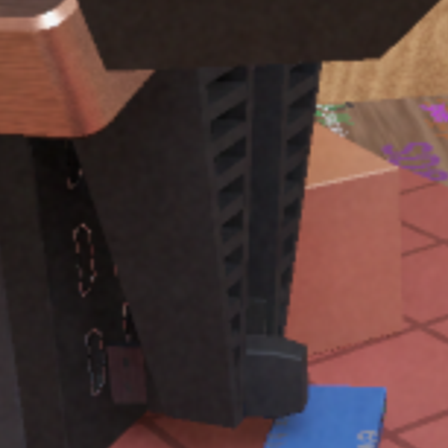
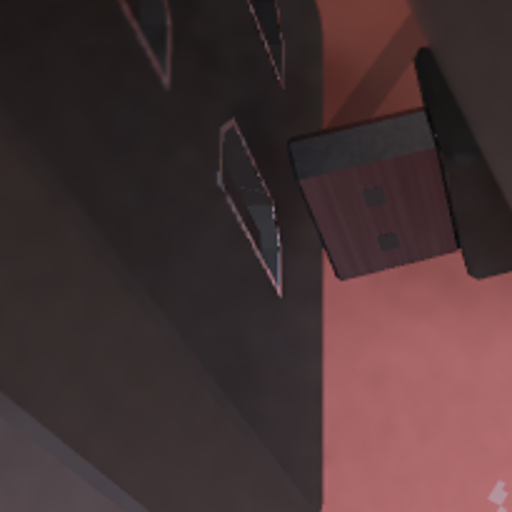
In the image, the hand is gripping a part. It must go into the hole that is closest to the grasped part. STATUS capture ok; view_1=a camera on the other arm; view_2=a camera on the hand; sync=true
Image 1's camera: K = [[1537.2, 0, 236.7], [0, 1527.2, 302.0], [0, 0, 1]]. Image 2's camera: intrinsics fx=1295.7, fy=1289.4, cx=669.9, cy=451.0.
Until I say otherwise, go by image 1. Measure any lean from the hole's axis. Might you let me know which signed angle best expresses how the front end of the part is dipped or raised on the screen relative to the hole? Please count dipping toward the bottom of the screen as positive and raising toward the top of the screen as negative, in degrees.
+7°
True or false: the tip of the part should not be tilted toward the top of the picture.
False
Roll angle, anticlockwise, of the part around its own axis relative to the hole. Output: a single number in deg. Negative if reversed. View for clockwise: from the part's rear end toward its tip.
-1
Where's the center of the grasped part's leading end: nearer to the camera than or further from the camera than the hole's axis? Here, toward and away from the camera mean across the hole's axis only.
further
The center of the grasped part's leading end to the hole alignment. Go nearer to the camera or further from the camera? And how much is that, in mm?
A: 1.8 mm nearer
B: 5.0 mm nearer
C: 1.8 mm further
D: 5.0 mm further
A
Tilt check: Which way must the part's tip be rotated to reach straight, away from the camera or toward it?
The tip must be rotated 12° away from the camera.
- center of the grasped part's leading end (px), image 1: [111, 370]
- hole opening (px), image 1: [96, 360]
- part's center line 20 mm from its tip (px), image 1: [197, 373]
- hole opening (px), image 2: [252, 203]
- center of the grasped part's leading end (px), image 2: [310, 206]
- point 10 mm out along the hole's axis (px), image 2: [409, 196]
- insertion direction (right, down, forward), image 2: [-1.00, 0.06, -0.08]
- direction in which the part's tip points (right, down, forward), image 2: [-0.95, 0.27, -0.15]
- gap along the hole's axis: 3.2 mm
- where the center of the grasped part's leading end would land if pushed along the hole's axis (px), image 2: [261, 208]
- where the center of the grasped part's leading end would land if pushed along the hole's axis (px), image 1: [99, 368]
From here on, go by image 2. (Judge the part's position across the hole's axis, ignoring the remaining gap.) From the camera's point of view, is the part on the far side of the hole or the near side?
The far side
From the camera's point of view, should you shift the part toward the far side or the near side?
The near side
